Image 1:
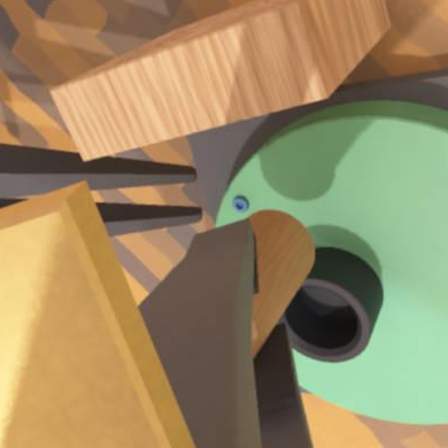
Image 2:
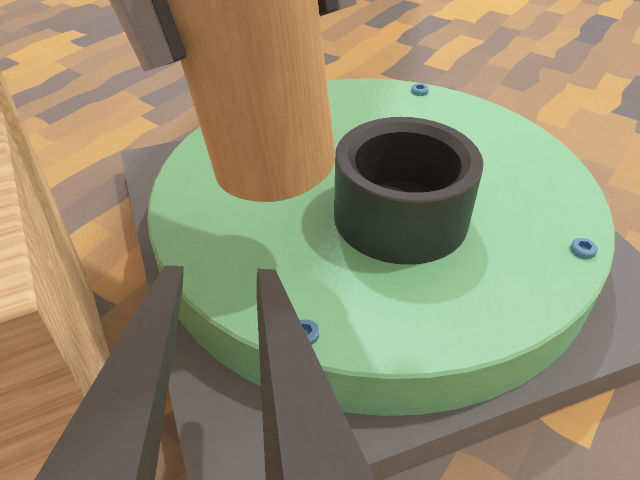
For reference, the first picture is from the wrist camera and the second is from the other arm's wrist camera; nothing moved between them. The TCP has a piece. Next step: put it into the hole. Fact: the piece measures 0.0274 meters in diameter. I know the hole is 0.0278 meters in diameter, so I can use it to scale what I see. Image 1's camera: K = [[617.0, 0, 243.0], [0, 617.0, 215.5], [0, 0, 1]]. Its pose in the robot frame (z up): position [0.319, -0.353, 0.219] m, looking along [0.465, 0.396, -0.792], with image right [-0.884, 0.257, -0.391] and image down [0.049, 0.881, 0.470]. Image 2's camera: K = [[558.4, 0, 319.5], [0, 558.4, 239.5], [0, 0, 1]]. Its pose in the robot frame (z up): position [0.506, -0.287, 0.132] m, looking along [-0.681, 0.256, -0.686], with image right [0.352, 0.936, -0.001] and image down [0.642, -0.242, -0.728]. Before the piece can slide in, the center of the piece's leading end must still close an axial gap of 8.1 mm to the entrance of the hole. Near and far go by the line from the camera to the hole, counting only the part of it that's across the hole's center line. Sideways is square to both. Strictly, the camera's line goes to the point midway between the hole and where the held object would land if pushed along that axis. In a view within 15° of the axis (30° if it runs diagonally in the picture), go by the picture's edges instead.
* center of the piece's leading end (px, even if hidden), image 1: [276, 246]
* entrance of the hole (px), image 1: [318, 322]
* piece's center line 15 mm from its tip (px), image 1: [260, 266]
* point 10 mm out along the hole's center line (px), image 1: [310, 339]
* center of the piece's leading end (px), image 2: [275, 167]
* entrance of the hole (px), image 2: [408, 154]
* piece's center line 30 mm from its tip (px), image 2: [249, 40]
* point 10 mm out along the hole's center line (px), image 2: [413, 120]
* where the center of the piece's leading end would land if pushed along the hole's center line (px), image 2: [277, 195]
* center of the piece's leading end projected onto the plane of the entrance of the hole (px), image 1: [284, 234]

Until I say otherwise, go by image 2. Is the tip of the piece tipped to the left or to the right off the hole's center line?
right

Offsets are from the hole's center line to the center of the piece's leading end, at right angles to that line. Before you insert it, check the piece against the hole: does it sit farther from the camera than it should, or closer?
Closer

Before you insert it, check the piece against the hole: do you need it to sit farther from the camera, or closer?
Farther
